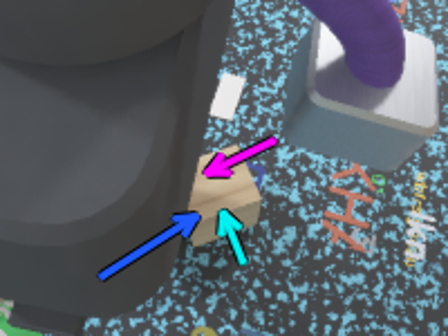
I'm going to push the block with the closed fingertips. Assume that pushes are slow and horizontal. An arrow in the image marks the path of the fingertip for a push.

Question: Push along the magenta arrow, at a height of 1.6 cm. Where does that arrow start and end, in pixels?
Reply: From [273, 141] to [208, 172]

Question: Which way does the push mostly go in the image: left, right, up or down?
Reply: left

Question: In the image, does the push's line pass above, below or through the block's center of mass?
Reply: Above it

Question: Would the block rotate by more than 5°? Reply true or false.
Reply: true
